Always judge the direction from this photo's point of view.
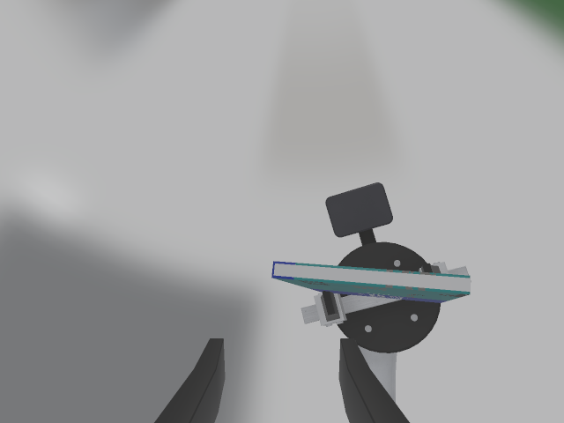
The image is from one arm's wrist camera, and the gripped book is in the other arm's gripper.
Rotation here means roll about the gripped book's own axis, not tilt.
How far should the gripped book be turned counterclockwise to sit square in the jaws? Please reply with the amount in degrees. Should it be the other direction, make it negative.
19

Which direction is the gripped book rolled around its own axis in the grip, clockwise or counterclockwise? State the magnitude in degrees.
19° clockwise
